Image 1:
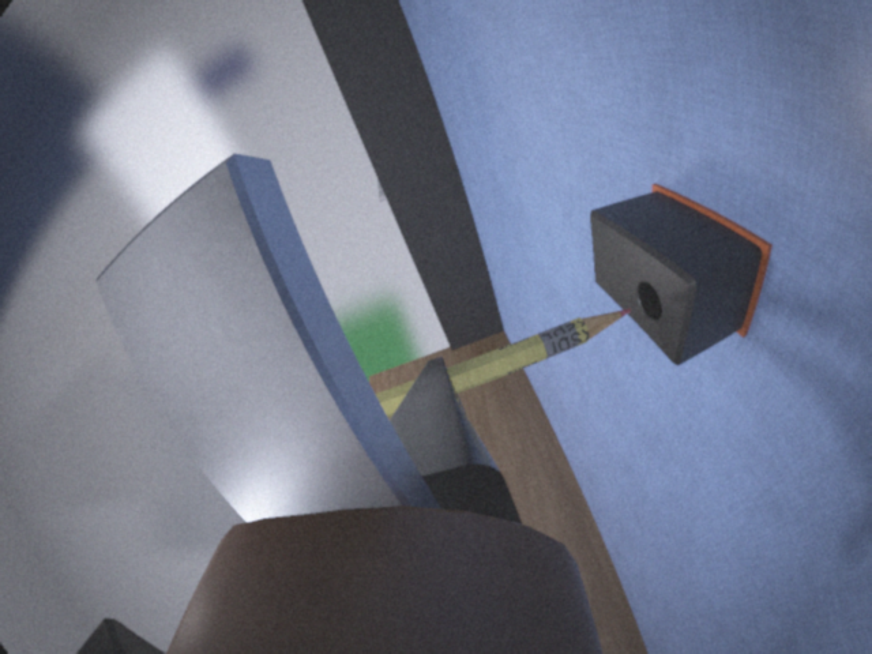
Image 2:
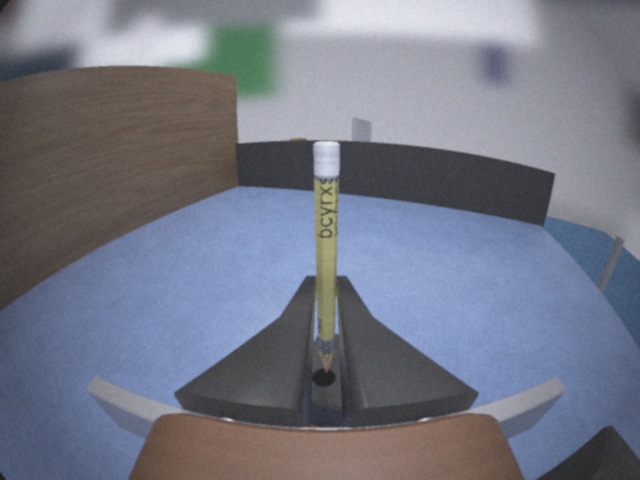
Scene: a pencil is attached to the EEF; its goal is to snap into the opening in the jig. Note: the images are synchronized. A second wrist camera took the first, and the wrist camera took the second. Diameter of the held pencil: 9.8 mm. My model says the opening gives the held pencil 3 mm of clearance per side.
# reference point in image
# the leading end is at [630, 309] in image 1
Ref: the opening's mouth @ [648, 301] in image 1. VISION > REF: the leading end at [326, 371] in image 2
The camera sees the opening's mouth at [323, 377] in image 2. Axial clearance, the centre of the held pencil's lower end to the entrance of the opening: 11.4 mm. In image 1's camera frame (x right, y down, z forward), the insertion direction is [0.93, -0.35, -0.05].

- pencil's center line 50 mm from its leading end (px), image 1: [508, 359]
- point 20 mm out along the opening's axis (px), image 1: [608, 319]
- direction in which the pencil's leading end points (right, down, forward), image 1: [0.93, -0.35, -0.05]
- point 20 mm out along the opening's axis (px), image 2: [323, 360]
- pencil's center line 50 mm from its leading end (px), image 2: [326, 317]
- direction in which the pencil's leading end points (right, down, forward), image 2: [0.00, 0.90, 0.43]
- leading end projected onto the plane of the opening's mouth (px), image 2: [326, 380]
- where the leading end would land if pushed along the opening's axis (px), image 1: [653, 299]
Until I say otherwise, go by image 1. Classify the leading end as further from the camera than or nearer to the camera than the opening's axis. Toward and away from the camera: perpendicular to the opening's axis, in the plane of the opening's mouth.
nearer
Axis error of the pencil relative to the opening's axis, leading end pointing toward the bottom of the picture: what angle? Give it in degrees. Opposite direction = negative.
0
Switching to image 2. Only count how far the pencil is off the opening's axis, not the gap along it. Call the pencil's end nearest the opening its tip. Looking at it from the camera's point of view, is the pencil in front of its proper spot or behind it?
front
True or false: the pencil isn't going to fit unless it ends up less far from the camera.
False
